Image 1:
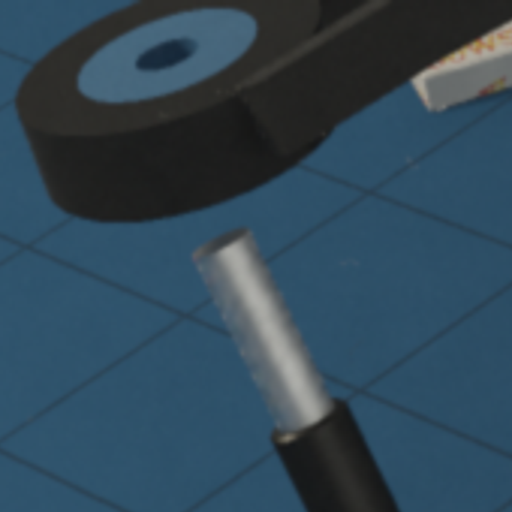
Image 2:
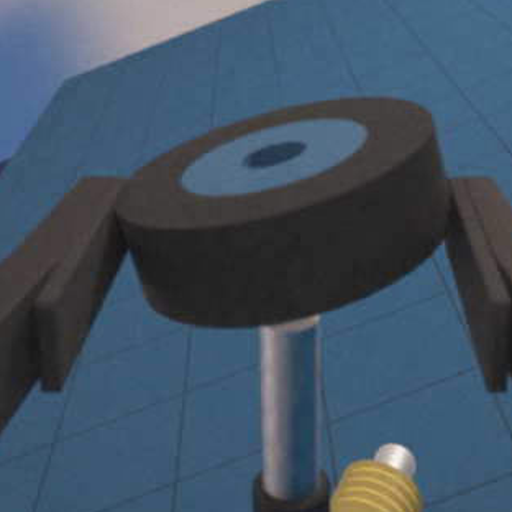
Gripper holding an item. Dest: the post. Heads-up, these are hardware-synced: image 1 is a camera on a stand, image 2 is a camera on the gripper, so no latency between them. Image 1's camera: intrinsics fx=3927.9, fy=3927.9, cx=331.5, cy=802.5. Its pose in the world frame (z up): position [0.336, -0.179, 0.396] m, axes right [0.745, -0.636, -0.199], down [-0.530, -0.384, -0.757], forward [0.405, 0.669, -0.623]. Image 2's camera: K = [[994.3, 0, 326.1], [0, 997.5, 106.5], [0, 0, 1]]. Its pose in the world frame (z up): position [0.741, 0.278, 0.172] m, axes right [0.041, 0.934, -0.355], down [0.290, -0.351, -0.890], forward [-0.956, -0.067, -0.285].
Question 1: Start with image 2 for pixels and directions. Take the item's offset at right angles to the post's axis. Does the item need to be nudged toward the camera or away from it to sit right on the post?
Away from it
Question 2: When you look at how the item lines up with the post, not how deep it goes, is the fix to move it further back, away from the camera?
Yes
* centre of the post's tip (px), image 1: (220, 242)
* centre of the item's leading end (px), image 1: (198, 143)
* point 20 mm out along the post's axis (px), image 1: (160, 121)
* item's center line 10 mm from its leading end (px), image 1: (177, 83)
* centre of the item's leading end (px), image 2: (299, 246)
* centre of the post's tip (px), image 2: (289, 317)
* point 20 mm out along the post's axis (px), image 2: (287, 196)
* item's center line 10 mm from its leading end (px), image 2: (282, 184)
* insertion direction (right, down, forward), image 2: [0.00, 0.96, 0.27]
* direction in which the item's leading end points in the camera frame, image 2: [0.24, 0.93, 0.27]
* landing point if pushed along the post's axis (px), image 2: (300, 332)
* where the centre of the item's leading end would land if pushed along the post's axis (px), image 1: (239, 227)
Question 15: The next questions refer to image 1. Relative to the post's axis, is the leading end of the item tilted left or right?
left
